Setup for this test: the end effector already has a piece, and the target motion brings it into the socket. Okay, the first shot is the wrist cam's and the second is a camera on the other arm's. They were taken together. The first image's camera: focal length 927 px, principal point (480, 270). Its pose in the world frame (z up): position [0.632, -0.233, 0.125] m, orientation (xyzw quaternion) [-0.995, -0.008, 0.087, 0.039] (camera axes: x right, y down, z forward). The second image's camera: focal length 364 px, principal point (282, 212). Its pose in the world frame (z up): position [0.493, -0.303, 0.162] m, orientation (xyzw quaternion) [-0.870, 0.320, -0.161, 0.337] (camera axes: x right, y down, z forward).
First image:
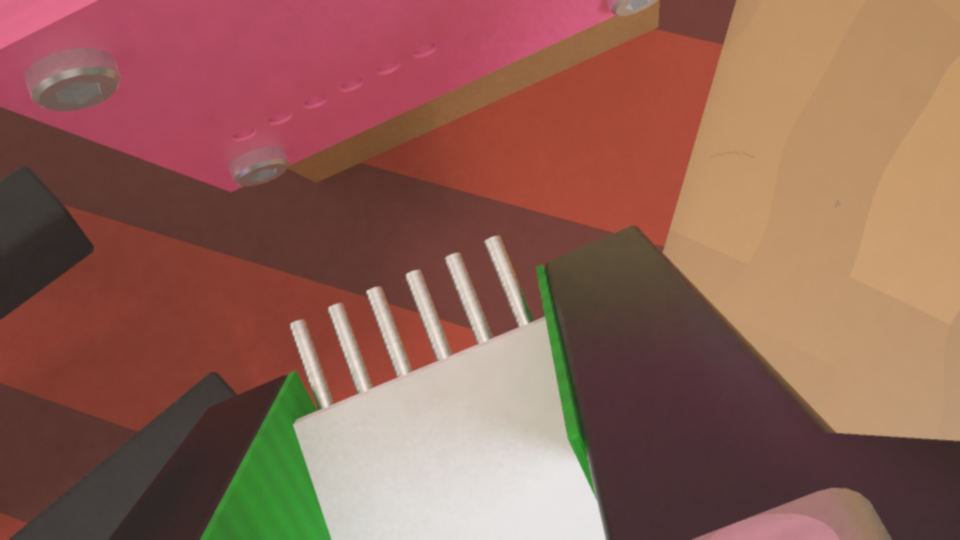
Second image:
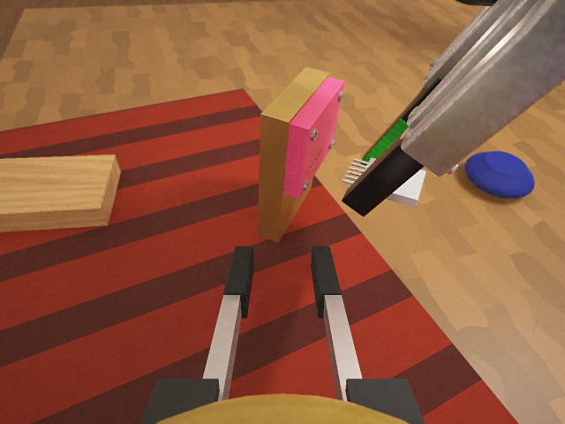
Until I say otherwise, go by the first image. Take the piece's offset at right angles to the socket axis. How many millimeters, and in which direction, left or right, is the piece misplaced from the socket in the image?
1.1 mm, left
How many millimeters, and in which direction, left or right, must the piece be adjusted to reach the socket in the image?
1.1 mm, right
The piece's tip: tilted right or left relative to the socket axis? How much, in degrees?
Right, 1°
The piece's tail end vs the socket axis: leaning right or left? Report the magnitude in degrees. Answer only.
Left, 1°
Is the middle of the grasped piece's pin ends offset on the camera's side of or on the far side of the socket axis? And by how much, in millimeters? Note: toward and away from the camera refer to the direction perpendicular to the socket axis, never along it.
Camera's side, 2.2 mm
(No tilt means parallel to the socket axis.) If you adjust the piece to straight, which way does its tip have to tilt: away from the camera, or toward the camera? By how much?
Toward the camera, 4 degrees
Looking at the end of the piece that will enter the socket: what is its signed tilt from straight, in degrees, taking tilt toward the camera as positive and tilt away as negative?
-4°
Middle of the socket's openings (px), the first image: (333, 93)
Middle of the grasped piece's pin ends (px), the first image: (393, 281)
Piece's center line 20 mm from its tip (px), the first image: (481, 519)
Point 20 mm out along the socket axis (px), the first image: (418, 307)
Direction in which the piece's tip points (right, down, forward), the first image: [-0.36, -0.91, 0.21]
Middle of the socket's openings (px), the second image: (314, 161)
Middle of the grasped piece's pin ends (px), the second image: (348, 169)
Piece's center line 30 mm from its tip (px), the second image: (412, 186)
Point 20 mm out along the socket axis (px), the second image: (352, 174)
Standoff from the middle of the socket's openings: 17.5 mm
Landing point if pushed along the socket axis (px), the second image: (314, 158)
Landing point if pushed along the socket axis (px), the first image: (317, 89)
